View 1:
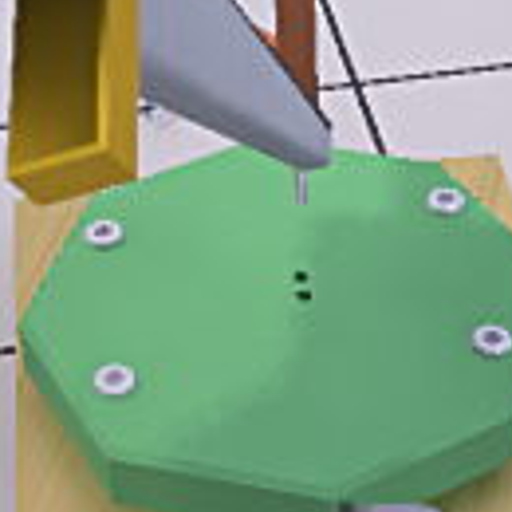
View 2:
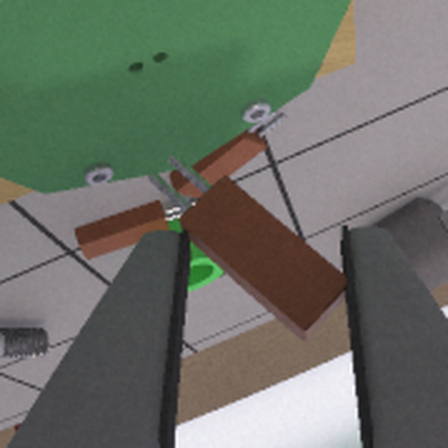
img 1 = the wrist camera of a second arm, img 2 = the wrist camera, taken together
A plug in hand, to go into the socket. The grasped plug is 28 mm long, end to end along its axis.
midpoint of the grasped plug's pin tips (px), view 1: (301, 199)
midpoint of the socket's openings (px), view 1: (302, 285)
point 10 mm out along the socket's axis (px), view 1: (300, 223)
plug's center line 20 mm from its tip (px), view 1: (295, 29)
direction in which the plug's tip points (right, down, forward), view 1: [0.03, 0.97, 0.26]
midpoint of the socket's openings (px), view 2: (148, 63)
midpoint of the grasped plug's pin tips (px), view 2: (162, 166)
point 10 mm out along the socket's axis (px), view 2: (169, 121)
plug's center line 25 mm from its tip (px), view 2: (311, 298)
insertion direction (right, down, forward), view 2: [-0.43, -0.78, 0.46]
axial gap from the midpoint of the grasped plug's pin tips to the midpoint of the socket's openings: 16 mm
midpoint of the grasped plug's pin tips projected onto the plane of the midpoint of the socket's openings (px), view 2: (128, 69)
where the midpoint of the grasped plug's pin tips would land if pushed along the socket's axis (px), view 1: (302, 300)
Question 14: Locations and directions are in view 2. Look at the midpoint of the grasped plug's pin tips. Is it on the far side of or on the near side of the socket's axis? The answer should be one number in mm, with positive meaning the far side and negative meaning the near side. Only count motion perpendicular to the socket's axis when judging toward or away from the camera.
0
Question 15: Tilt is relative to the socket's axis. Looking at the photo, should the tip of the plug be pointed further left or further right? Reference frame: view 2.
It should be pointed further right.
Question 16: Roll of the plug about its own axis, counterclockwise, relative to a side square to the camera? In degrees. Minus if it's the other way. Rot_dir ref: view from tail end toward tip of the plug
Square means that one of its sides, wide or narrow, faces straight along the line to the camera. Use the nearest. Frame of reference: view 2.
-14.5
